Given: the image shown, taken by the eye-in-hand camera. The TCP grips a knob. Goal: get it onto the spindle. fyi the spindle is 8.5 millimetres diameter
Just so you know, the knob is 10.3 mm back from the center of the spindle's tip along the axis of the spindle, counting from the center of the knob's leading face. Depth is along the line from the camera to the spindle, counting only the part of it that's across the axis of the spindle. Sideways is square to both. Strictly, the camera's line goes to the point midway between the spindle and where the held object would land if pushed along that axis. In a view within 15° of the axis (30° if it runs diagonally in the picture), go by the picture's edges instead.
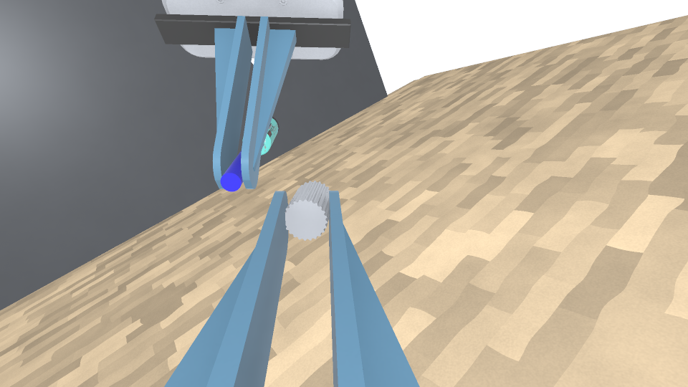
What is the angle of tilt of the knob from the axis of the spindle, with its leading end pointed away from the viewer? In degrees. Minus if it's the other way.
2

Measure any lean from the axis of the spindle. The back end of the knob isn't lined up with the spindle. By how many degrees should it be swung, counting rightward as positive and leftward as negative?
+8°

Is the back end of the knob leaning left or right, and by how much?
Left, 8°

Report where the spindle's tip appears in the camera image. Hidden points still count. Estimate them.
(230, 182)

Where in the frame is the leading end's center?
(314, 198)

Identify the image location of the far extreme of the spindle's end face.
(228, 191)

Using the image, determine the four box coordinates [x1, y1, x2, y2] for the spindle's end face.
[220, 172, 241, 191]

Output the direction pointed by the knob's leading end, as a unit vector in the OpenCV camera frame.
[0.07, -0.33, 0.94]

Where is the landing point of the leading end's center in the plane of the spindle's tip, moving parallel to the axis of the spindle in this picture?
(315, 188)
